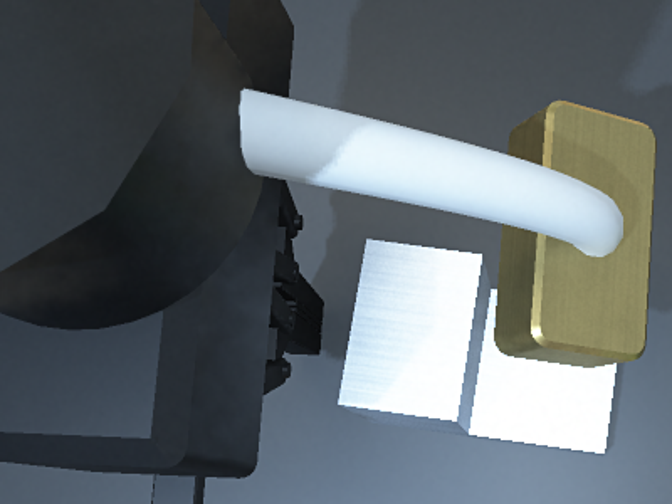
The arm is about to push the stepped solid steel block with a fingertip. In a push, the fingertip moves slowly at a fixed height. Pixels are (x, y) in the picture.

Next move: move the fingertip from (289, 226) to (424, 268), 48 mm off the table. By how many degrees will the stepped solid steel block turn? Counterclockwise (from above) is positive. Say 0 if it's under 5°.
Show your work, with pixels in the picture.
In the picture, it goes mostly right.
The center of mass is at (449, 351). Projected to the push's height, it's at (441, 337).
The push's line passes above the center of mass.
Pushing right, above the center of mass, turns it clockwise.
Answer: -16
